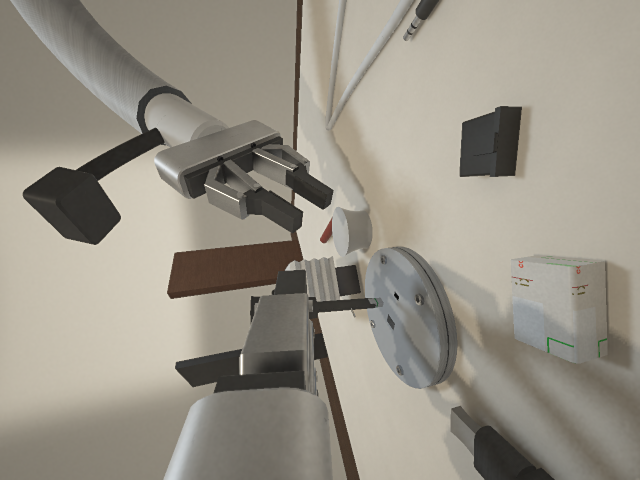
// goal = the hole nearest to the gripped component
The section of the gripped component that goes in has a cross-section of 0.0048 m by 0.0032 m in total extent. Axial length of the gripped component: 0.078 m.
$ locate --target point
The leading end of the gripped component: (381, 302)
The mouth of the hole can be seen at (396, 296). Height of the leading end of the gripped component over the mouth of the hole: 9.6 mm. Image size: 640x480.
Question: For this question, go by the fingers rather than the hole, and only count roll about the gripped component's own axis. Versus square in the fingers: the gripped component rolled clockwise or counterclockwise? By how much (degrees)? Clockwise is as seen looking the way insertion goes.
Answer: Unclear from this view: somewhere between 30 degrees clockwise and 27 degrees counterclockwise. A closer look or another angle would help.
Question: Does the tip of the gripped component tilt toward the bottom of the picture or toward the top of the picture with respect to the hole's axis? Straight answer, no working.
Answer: down
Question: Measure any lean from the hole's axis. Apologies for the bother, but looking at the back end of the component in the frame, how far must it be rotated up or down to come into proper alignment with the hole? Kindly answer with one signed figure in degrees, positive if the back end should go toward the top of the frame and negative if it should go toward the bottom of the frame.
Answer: -5°
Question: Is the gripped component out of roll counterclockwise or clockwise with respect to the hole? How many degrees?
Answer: Unclear from this view: somewhere between 37 degrees clockwise and 21 degrees counterclockwise. A closer look or another angle would help.
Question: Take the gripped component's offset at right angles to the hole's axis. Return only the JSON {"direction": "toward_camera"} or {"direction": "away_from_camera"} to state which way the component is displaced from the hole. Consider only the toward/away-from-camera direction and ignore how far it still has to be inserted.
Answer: {"direction": "away_from_camera"}
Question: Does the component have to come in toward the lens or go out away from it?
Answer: in
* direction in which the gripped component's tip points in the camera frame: [0.97, -0.02, 0.22]
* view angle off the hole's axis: 61 degrees
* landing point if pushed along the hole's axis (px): (395, 299)
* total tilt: 5 degrees
